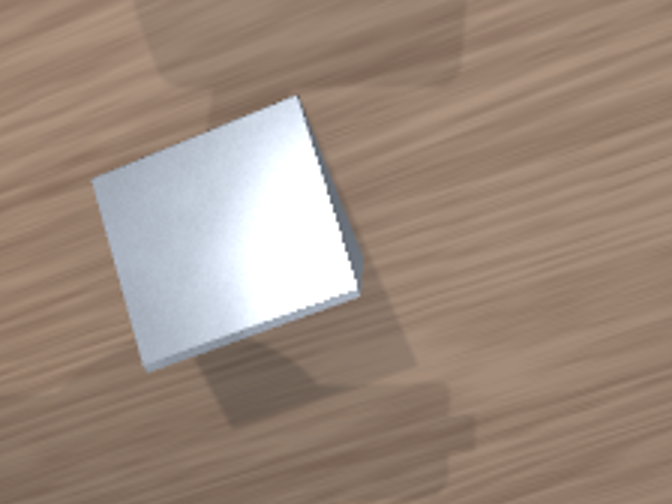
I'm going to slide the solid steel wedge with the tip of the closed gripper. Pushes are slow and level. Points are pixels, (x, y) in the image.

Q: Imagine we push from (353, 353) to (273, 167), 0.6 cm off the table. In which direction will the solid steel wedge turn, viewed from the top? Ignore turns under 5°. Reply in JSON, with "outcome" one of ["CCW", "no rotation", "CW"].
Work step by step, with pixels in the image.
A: In the image, it goes mostly up.
The center of mass is at (236, 251). Projected to the push's height, it's at (239, 246).
The push's line passes right of the center of mass.
Pushing up, right of the center of mass, turns it counterclockwise.
Answer: {"outcome": "CCW"}
